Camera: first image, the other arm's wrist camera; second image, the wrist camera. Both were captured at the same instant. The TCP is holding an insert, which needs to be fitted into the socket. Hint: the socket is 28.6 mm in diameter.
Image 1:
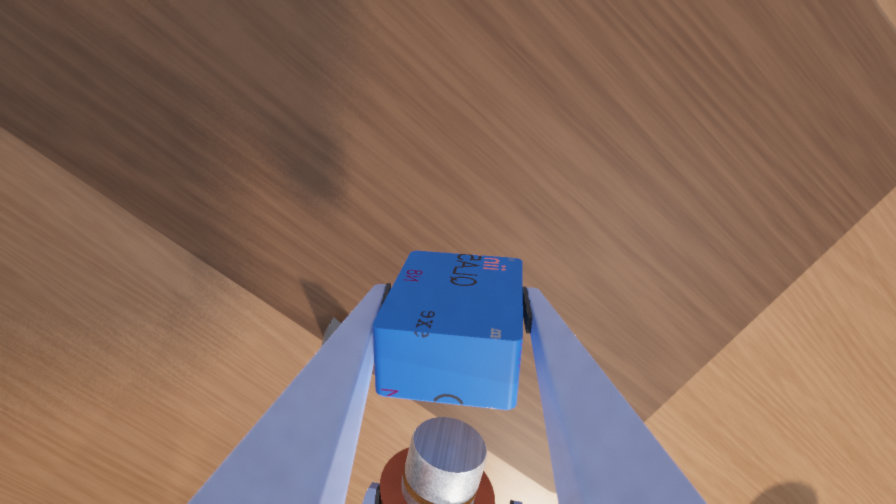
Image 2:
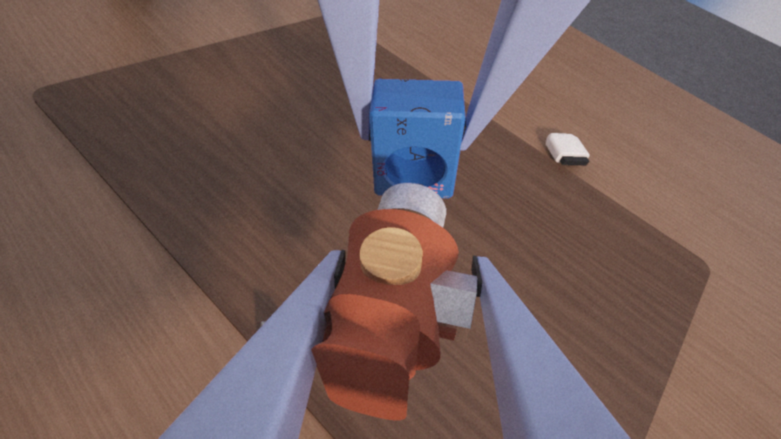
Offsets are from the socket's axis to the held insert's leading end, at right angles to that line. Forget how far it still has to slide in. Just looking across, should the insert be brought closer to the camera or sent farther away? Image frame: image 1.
farther away
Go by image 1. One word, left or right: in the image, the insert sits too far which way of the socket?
left
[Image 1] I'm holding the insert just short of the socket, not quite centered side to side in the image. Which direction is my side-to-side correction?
Rightward.
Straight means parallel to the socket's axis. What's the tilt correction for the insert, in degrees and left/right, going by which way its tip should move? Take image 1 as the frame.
10° left
